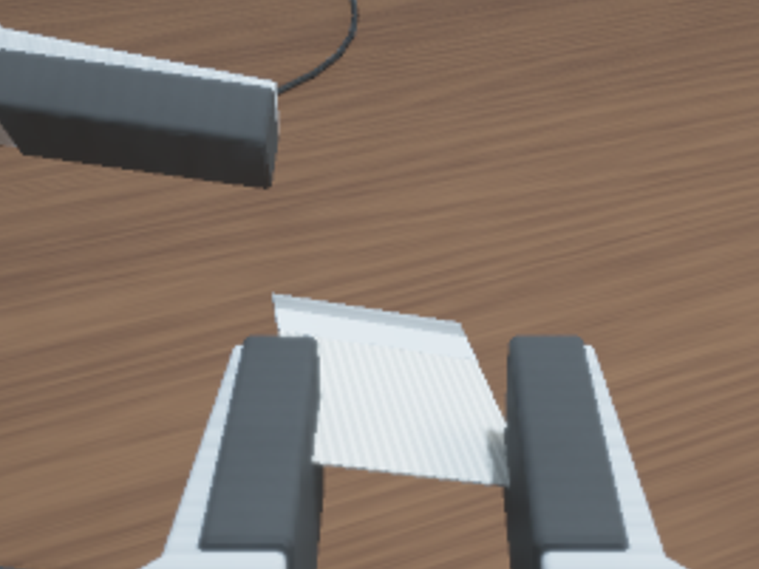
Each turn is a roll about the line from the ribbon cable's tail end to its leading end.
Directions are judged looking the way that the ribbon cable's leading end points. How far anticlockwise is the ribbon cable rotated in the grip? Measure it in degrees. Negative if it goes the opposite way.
-15
